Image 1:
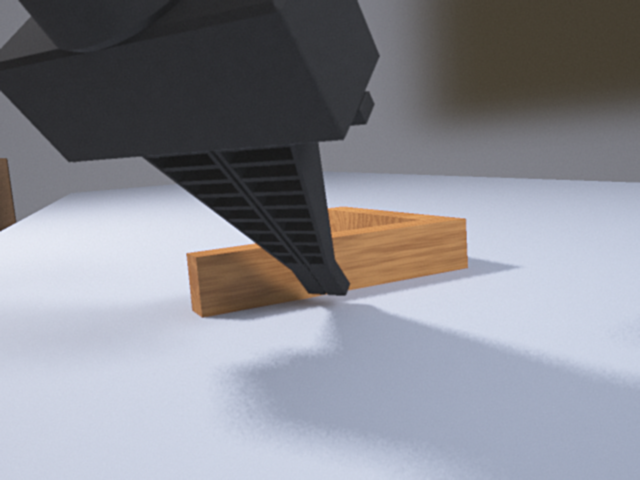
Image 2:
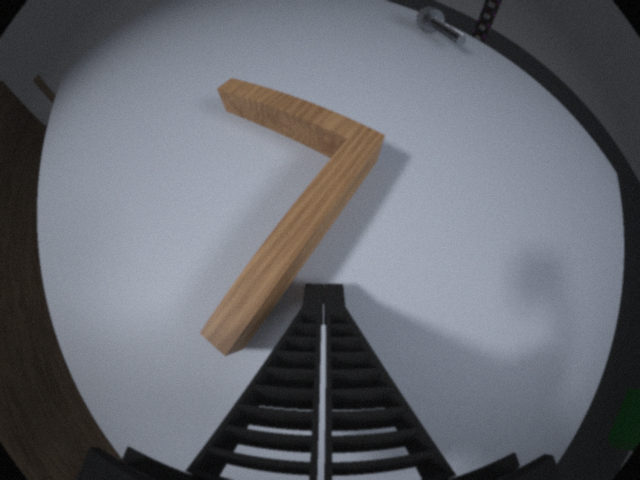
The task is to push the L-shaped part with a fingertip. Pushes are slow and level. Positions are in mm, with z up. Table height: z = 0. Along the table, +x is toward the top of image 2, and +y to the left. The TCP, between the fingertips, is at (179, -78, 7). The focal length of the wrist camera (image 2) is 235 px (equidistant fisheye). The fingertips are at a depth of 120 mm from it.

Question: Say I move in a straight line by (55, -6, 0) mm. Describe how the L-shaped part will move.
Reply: It slides along with almost no turn.

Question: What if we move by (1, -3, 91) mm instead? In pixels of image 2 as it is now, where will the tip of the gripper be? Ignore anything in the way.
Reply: (346, 212)

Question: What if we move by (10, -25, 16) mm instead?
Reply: (377, 263)
